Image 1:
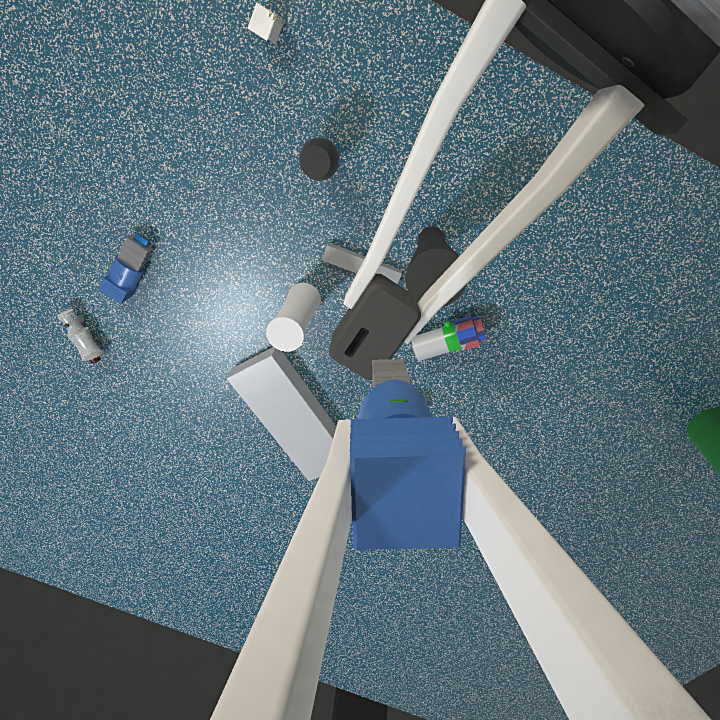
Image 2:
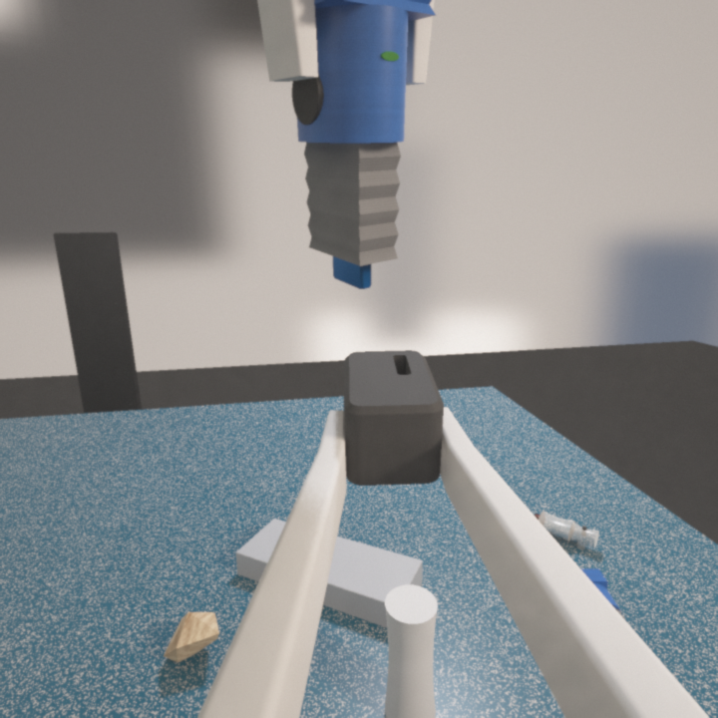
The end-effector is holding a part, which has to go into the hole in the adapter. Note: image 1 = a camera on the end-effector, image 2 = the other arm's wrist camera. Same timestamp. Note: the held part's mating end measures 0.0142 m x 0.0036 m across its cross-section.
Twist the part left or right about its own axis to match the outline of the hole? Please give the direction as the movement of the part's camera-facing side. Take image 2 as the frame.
left
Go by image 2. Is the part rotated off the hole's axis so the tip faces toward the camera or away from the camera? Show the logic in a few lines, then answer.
Tip at (351, 282)
50 mm back along its center line: (348, 64)
If it were straight, that would be at (346, 66)
The difference has a component of 2.8 px toward the camera
At about 0.89 px/mm, that's 2.8 / 0.89 = 3.1 mm
Its back end leans asin(3.1 / 50) = 4° that way, so its tip points away from the camera
Answer: away
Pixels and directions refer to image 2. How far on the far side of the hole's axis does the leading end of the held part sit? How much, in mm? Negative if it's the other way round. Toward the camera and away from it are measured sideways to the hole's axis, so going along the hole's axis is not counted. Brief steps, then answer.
Image 2: tip at (351, 282), hole at (401, 364)
Image 1: tip at (387, 382), hole at (356, 342)
Let g be the gap along the axis, d the offset away from image 2's camera, and s the offset to the right in image 2
s ≈ -14.0 mm
In image 2 it looks 21.8 mm out along the axis: 0.92 g + 0.39 d + 0.02 s = 21.8
In image 1 it looks 14.3 mm out along the axis: 0.34 g + 0.79 d - 0.5 s = 14.3
Solving: g = 24.6 mm, d = -1.3 mm
Answer: -1.3
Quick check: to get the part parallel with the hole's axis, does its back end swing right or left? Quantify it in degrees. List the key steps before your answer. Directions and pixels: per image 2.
Tip at (351, 282)
50 mm back along its center line: (348, 64)
If it were straight, that would be at (346, 66)
The difference has a component of 2.8 px right
At about 4.43 px/mm, that's 2.8 / 4.43 = 0.6 mm
Its back end leans asin(0.6 / 50) = 1° that way, so its tip points left
Answer: 1° left
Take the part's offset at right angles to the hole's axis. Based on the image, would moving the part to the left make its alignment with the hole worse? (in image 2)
Yes
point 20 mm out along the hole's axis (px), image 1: (355, 360)
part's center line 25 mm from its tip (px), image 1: (392, 410)
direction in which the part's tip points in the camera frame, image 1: [-0.01, -0.32, 0.95]
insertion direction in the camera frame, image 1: [0.02, -0.38, 0.93]
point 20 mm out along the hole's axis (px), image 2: (403, 297)
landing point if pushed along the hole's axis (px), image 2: (353, 366)
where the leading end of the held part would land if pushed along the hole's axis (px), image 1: (385, 358)
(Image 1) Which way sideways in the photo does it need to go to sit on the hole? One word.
left
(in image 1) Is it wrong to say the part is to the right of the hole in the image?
No
